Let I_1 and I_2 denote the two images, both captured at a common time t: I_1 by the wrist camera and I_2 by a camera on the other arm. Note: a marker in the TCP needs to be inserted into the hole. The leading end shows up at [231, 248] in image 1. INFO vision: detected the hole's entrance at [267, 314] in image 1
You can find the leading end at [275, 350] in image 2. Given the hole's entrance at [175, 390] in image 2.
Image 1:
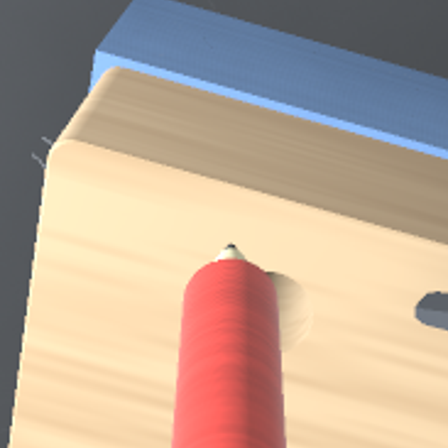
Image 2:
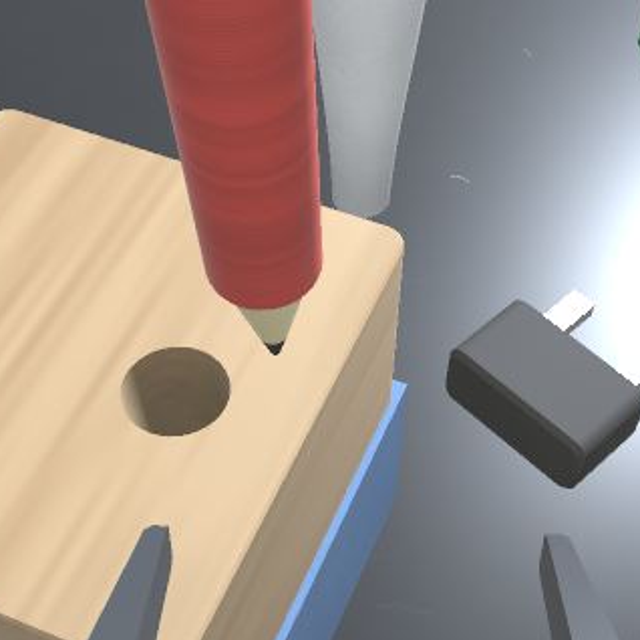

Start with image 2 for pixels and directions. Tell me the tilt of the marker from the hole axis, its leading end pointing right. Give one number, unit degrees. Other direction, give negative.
2
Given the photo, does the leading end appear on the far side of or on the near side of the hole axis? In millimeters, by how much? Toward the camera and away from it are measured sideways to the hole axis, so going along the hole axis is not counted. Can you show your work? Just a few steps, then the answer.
Image 2: leading end at [275, 350], hole at [175, 390]
Image 1: leading end at [231, 248], hole at [267, 314]
Let g be the gap along the axis, d the offset away from image 2's camera, and s the offset to the right in image 2
s ≈ 14.5 mm
In image 2 it looks 2.5 mm out along the axis: 0.61 g + 0.79 d - 0.07 s = 2.5
In image 1 it looks -8.2 mm across the axis (right is positive): -0.86 d - 0.5 s = -8.2
Solving: g = 4.3 mm, d = 1.1 mm
Final answer: Far side, 1.1 mm
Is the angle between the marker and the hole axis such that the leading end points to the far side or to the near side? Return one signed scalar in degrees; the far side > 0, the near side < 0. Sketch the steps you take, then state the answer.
If it were straight, the marker would be seen about 39° from end-on
It's seen about 32° from end-on
Its tail end leans 39 - 32 = 7° to the near side, so its leading end points to the far side
Final answer: 7
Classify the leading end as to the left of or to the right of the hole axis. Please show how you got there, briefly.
Leading end at [275, 350], hole at [175, 390]
Gap along the axis ≈ 4.4 mm
Pushed straight in, it lands at [277, 370]
Its miss has a component of 103.6 px right
Scale that way ≈ 7.15 px/mm
Offset = 103.6 / 7.15 = 14.5 mm
Final answer: Right
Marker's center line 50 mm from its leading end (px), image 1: [229, 407]
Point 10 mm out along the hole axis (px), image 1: [261, 341]
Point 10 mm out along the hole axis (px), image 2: [164, 344]
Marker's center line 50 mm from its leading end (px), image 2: [236, 51]
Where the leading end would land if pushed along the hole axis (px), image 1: [234, 236]
